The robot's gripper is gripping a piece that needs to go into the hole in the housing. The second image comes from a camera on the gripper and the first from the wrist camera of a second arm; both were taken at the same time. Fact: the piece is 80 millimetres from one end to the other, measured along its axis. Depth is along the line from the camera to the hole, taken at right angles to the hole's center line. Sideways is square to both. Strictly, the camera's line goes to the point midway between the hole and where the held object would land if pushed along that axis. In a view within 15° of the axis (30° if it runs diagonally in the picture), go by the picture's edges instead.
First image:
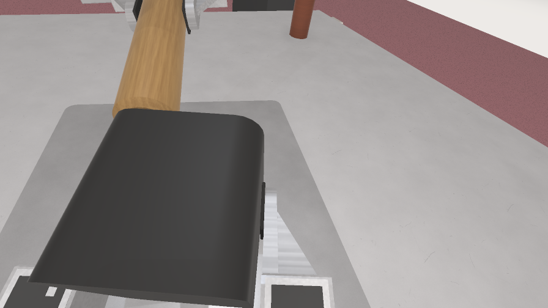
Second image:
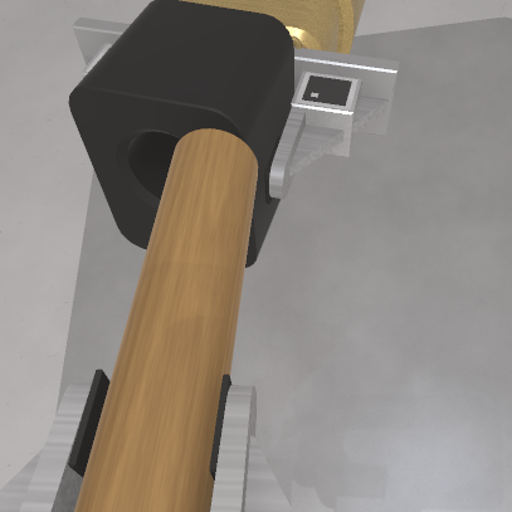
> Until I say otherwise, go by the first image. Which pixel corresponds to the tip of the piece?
[146, 124]
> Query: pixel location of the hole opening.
[200, 155]
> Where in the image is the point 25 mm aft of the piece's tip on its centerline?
[155, 70]
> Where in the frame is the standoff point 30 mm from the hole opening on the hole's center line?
[217, 90]
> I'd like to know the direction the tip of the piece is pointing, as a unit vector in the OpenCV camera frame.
[0.13, 0.83, -0.54]
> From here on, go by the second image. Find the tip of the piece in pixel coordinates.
[217, 159]
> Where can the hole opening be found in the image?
[169, 177]
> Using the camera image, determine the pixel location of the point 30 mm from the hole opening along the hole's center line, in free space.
[112, 272]
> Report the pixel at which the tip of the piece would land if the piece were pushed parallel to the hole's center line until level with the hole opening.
[221, 151]
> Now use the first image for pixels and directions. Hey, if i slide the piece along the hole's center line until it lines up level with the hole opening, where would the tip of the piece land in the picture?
[143, 131]
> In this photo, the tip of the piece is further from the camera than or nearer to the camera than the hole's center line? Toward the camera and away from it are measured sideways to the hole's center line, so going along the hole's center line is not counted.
Nearer
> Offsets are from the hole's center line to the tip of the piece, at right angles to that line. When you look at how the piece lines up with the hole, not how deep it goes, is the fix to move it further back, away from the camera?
Yes
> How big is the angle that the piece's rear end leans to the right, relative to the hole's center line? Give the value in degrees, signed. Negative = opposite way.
-10
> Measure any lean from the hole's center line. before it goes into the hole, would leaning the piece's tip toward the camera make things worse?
yes
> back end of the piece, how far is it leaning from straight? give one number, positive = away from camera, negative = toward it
+6°
